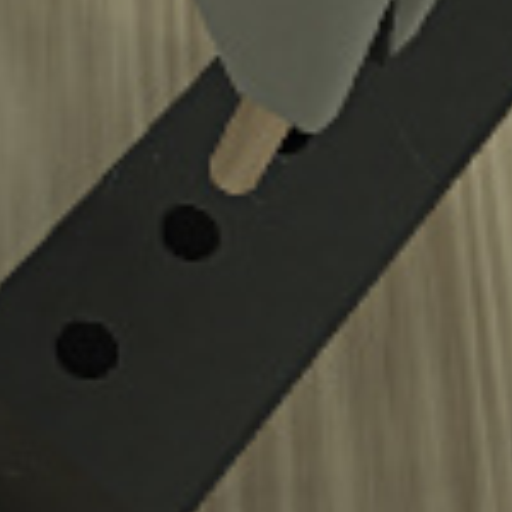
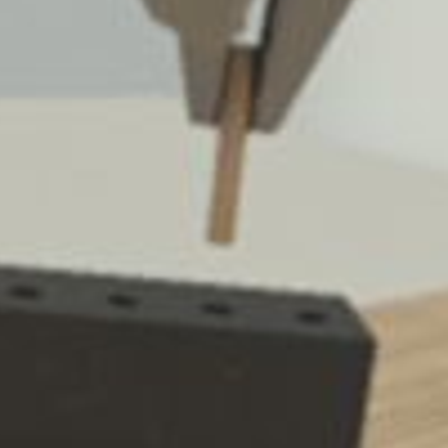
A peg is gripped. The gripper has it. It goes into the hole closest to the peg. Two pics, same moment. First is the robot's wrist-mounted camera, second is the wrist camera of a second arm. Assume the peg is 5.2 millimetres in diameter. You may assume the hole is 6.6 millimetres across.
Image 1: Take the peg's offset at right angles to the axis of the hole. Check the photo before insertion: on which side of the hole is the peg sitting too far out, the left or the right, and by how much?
The right, 0.9 mm
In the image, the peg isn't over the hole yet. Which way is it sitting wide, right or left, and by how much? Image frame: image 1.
Right, 0.9 mm
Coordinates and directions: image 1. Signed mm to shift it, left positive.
0.9 mm
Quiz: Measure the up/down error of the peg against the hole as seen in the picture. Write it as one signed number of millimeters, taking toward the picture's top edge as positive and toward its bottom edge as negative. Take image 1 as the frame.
+1.0 mm
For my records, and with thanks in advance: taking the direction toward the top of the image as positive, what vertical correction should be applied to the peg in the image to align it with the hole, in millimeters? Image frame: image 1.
-1.0 mm
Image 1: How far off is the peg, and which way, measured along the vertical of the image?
1.0 mm toward the top
